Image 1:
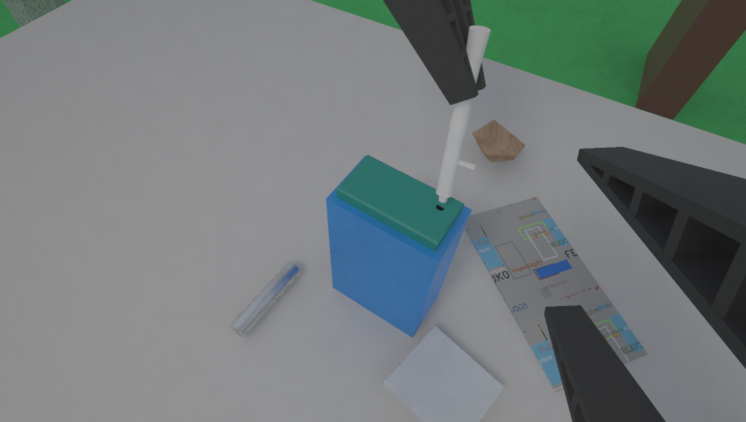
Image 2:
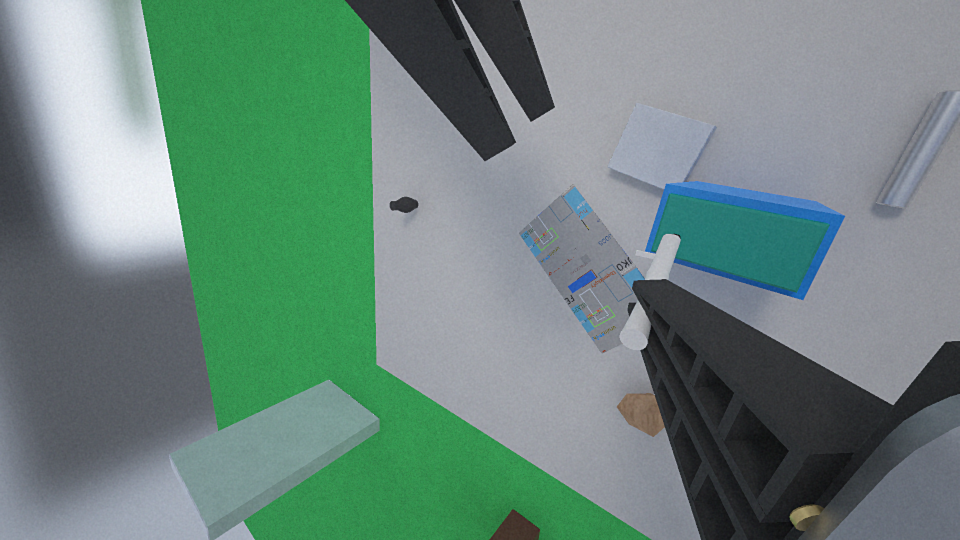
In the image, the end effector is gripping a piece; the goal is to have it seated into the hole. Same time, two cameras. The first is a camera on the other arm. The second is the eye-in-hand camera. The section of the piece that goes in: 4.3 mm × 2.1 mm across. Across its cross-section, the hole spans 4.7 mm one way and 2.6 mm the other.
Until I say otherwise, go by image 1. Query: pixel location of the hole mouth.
[439, 208]
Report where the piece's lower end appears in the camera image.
[442, 201]
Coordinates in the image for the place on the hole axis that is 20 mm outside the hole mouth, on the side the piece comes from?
[446, 184]
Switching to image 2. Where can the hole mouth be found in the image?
[675, 236]
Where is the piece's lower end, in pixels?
[672, 236]
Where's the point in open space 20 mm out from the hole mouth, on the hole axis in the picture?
[667, 242]
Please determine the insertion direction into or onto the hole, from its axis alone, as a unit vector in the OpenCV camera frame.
[0.62, -0.19, 0.76]
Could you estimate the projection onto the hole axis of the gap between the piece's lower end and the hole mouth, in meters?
0.0077
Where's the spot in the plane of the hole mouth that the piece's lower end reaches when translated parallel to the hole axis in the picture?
[675, 234]
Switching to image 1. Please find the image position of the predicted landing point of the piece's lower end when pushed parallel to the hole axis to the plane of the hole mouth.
[439, 210]
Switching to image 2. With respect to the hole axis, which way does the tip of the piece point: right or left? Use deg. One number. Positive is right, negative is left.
-4
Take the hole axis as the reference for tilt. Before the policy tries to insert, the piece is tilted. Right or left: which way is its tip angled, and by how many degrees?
Left, 4 degrees
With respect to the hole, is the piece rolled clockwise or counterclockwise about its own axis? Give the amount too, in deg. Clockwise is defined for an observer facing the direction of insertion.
Unclear from this view: probably between 17° clockwise and 11° counterclockwise. A closer look or another angle would help.
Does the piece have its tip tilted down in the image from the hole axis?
No
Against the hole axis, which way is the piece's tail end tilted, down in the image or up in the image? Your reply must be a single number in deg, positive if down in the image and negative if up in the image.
15
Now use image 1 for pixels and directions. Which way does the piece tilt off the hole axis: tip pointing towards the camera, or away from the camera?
Towards
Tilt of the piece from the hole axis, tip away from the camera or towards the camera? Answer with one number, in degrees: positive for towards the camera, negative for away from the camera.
15
